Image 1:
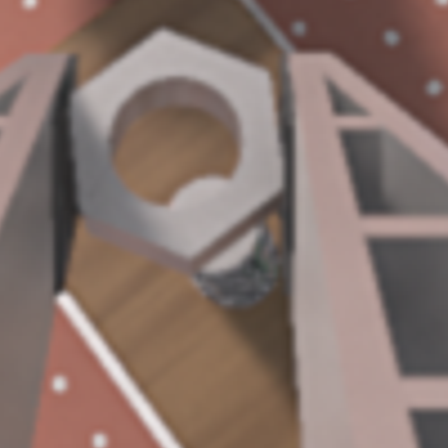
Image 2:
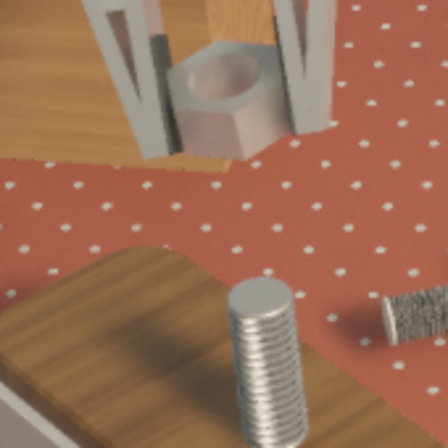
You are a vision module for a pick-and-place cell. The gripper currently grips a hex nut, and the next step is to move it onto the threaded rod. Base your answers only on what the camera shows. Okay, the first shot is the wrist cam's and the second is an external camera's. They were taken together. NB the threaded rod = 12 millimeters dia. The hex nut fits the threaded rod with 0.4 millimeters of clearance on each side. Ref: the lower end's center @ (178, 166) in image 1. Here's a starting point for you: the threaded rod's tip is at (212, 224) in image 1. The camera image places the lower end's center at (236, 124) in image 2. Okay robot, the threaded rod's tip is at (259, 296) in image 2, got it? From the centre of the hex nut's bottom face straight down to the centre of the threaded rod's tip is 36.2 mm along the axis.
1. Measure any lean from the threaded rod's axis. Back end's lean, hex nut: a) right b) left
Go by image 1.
a

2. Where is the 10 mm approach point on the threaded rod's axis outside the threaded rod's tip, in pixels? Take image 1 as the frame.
(203, 209)

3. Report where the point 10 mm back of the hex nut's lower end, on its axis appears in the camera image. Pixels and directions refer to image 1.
(175, 141)

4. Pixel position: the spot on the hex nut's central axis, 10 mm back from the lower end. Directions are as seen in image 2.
(225, 77)

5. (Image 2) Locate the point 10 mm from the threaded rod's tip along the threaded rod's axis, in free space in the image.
(253, 250)

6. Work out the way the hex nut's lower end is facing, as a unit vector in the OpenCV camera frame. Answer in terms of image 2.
[0.19, 0.84, 0.51]

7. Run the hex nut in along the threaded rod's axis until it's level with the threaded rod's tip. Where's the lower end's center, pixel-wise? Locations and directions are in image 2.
(257, 294)

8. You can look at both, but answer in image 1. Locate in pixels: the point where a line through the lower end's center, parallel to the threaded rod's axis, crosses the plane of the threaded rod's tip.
(216, 229)
